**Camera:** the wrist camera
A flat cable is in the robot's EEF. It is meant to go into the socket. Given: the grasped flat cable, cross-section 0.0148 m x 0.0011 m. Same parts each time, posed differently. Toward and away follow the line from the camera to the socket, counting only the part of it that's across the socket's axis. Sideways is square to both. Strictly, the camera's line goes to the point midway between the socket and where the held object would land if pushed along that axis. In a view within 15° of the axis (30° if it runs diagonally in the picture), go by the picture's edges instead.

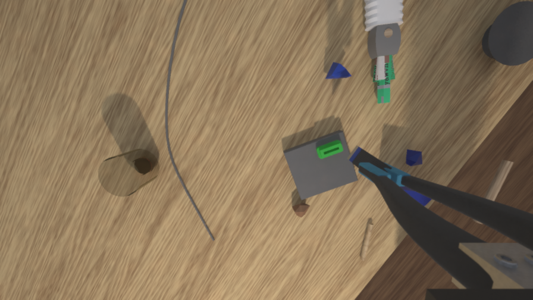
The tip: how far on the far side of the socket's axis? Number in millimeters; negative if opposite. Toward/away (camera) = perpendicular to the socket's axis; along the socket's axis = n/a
8
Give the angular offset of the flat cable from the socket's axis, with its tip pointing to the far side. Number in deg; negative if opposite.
-5.6
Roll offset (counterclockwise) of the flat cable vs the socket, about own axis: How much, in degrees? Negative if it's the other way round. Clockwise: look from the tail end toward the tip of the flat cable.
39.0
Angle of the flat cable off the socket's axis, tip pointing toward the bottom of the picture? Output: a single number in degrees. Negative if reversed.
-4.2
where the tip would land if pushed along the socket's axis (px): (342, 147)

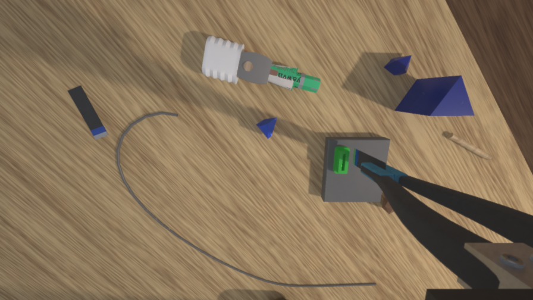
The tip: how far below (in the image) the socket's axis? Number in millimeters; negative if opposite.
-7
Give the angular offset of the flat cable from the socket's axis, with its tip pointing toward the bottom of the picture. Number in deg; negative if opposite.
3.8
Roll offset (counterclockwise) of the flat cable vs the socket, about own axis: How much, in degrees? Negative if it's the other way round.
0.0
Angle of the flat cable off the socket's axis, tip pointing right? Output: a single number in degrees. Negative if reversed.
-0.6
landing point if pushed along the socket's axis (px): (353, 155)
